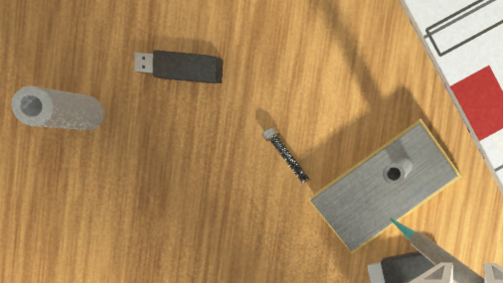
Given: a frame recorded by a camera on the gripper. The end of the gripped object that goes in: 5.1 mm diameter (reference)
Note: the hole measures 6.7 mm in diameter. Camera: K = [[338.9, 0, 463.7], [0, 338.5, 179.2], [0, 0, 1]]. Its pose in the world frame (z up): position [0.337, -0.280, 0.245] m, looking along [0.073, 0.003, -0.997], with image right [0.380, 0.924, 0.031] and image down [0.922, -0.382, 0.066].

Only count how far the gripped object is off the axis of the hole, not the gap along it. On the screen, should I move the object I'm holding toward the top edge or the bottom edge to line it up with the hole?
top
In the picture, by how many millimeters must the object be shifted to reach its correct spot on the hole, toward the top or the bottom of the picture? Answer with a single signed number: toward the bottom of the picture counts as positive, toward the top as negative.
-22.4 mm
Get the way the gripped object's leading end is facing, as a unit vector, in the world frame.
[-0.31, -0.42, -0.85]
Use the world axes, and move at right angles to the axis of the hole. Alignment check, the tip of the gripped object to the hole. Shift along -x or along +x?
-x
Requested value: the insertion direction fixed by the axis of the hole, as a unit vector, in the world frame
[-0.07, -0.02, -1.00]
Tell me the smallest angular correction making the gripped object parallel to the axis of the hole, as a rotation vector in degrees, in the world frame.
[24, -15, -2]
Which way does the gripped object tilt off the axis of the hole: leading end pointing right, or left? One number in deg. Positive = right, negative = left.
-28
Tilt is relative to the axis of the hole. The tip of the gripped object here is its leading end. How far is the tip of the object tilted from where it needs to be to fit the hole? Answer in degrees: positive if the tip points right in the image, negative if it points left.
-28°
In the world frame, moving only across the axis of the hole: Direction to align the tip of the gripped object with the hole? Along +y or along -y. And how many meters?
0.0105 m +y
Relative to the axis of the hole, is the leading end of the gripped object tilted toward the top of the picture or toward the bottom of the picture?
up
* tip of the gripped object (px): (390, 218)
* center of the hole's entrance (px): (393, 173)
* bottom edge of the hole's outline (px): (393, 180)
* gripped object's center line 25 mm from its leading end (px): (410, 234)
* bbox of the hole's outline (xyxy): [386, 167, 400, 180]
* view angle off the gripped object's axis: 26°
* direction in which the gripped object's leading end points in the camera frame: [-0.53, -0.18, 0.83]
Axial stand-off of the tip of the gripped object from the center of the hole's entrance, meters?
Hard to tell when looking along the axis: probably 0.0000 to 0.0080 m. A look from the side would settle it.
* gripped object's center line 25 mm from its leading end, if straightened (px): (382, 233)
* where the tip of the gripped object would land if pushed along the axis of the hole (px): (390, 218)
